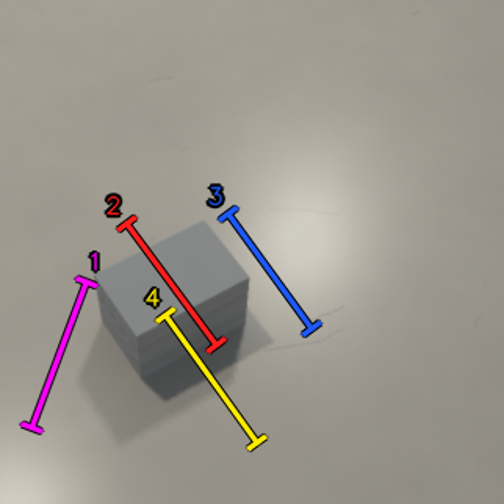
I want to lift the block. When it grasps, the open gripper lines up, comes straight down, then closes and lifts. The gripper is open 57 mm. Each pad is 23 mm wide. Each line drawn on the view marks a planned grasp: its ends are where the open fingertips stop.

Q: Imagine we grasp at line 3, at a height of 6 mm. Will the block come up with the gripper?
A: No
